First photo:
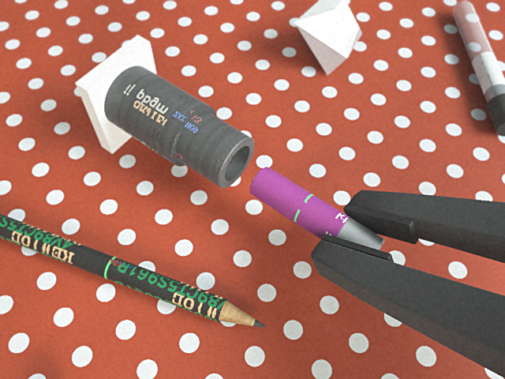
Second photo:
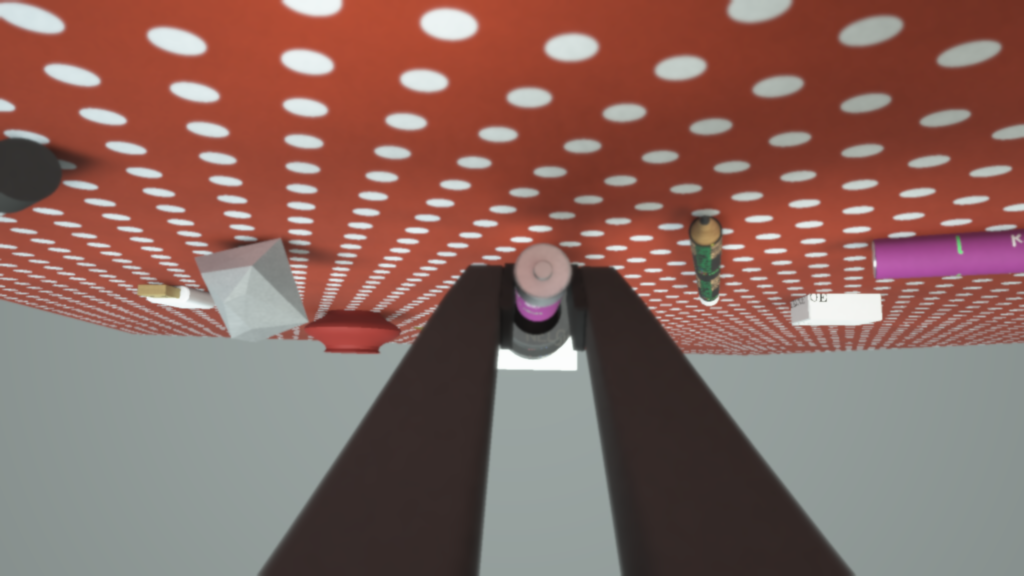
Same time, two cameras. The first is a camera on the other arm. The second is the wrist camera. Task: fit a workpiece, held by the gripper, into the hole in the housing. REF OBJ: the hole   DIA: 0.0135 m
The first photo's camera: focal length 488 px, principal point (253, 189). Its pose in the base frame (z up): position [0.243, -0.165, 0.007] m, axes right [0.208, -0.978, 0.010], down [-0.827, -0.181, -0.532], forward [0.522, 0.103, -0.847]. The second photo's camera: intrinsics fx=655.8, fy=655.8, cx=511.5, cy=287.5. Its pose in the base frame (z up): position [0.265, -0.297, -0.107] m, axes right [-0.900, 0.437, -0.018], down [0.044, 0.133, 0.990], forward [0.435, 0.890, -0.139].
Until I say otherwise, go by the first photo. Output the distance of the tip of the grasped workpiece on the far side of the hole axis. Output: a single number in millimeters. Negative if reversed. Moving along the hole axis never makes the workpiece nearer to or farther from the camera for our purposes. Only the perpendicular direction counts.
1.1
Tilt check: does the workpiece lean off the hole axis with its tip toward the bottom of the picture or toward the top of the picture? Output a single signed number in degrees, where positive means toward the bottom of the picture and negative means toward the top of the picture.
-0.1
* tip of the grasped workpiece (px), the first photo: (258, 179)
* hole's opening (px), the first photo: (237, 163)
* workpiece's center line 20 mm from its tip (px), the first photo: (309, 212)
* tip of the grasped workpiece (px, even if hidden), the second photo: (537, 300)
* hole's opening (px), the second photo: (535, 309)
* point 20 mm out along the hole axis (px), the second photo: (537, 300)
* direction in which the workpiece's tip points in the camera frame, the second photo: [0.02, 0.14, 0.99]
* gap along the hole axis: 8.9 mm
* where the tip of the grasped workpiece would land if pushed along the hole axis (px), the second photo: (536, 304)
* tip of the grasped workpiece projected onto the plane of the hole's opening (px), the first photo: (237, 166)
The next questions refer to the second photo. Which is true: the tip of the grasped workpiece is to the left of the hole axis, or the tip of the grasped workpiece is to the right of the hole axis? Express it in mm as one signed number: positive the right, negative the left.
0.3
